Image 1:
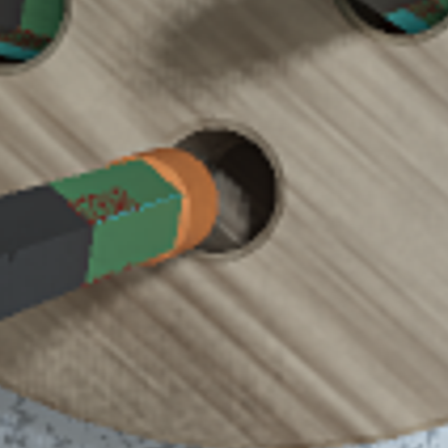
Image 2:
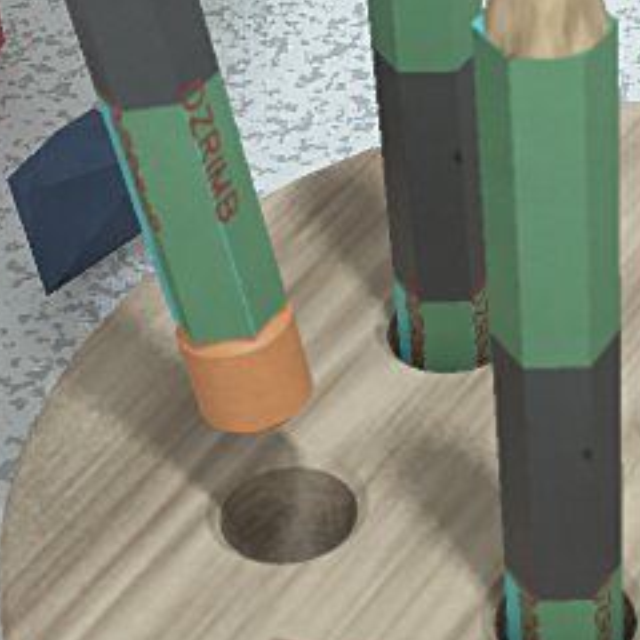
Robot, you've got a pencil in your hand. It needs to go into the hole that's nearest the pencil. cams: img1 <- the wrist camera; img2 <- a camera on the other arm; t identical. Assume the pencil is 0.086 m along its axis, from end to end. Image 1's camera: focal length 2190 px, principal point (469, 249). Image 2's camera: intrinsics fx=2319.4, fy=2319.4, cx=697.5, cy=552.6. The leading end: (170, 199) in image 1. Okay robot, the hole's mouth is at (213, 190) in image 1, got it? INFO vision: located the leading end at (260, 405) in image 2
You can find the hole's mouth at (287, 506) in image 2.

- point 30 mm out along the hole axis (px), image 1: (119, 185)
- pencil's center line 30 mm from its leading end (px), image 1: (21, 250)
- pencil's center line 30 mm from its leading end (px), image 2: (144, 37)
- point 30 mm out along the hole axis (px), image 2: (237, 179)
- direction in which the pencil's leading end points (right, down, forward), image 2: [0.12, 0.73, 0.67]
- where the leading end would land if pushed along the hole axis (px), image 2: (274, 494)
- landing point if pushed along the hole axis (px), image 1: (196, 200)

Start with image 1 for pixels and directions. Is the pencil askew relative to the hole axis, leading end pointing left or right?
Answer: right

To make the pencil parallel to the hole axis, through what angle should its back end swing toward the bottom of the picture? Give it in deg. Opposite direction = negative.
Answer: -7

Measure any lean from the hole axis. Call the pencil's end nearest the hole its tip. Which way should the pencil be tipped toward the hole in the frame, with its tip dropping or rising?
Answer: dropping

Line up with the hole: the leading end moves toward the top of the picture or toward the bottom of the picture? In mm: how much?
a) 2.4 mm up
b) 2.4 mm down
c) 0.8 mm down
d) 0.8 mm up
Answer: d

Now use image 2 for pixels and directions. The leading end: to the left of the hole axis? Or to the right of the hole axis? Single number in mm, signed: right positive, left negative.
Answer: -0.8
